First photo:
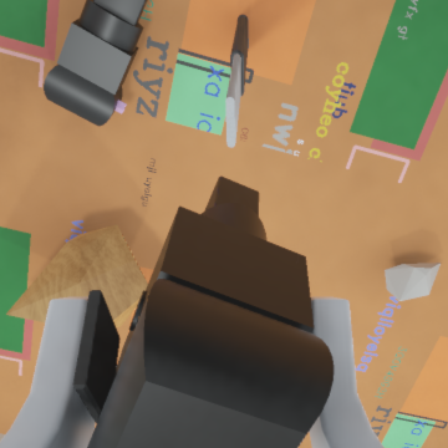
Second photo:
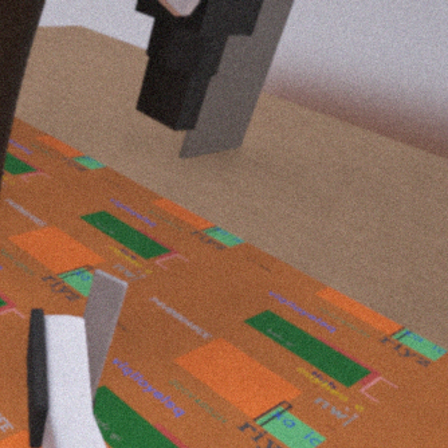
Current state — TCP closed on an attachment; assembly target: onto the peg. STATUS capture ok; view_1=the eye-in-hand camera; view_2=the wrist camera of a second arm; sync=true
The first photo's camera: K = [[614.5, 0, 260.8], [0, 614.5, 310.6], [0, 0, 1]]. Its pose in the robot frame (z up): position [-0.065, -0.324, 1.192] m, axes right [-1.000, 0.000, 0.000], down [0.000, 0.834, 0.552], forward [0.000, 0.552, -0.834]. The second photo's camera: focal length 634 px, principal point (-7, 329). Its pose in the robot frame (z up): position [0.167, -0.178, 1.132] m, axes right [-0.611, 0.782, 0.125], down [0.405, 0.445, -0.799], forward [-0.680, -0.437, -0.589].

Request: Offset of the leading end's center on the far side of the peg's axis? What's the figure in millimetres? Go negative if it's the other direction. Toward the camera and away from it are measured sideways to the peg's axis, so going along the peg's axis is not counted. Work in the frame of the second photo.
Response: -0.7
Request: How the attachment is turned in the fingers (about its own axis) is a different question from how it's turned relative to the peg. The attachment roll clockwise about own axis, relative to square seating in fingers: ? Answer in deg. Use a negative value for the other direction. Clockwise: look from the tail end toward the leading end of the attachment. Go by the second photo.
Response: 24
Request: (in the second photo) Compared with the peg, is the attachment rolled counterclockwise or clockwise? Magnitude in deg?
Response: 24 degrees clockwise
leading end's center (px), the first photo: (220, 226)
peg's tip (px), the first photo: (230, 122)
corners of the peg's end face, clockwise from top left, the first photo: (225, 97), (234, 97), (235, 147), (226, 147)
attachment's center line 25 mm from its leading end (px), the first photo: (212, 283)
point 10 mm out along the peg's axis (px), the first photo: (229, 132)
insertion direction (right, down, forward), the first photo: [0.00, -0.55, 0.83]
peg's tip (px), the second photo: (111, 277)
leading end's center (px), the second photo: (164, 119)
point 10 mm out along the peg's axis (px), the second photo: (116, 256)
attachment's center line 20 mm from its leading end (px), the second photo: (180, 61)
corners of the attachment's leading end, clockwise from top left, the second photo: (134, 109), (154, 108), (195, 130), (174, 131)
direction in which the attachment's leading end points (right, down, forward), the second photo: [-0.12, 0.80, 0.59]
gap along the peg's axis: 68.2 mm
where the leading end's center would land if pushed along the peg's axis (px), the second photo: (118, 279)
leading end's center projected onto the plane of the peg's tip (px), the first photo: (232, 132)
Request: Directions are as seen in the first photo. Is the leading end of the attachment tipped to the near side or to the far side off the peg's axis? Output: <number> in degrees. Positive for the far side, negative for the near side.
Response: 0
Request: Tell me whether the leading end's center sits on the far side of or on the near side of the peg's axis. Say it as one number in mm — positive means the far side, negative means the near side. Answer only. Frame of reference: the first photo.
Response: 3.0
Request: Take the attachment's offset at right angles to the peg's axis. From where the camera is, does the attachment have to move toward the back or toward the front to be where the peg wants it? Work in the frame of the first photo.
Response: front
